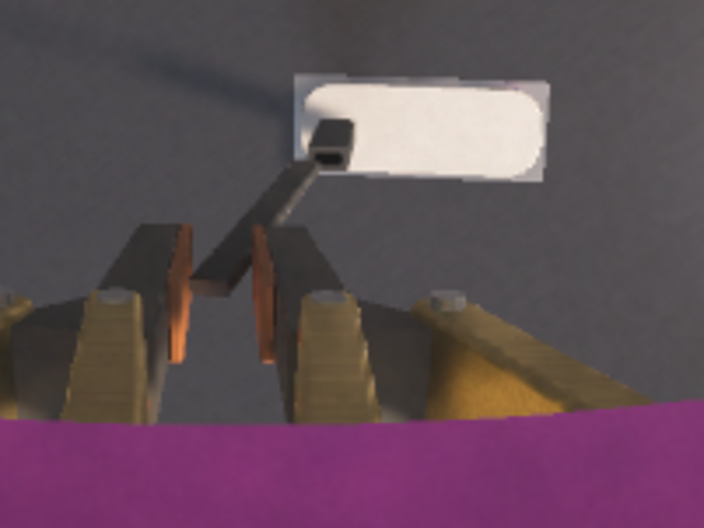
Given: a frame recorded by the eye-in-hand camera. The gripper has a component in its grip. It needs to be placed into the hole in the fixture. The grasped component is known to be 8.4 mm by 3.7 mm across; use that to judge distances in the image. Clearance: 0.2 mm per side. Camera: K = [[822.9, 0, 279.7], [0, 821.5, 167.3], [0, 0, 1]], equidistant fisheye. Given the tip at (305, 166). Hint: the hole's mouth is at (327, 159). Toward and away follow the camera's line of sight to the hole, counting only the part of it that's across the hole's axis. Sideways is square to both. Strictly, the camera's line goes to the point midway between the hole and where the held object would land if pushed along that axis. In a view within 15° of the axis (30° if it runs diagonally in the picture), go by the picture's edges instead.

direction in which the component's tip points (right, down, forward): [0.24, -0.26, 0.94]
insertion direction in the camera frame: [0.15, -0.27, 0.95]
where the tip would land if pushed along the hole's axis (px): (308, 158)

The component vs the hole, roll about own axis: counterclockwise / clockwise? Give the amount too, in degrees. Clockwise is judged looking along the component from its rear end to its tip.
Unclear from this view: somewhere between 13.0° clockwise and 15.0° counterclockwise. A closer look or another angle would help.
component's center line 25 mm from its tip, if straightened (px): (293, 194)

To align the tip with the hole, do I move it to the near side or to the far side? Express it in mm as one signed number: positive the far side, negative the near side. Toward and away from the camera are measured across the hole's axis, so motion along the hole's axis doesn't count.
-1.8

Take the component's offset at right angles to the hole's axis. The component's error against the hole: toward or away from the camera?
Away
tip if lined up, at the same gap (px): (324, 166)
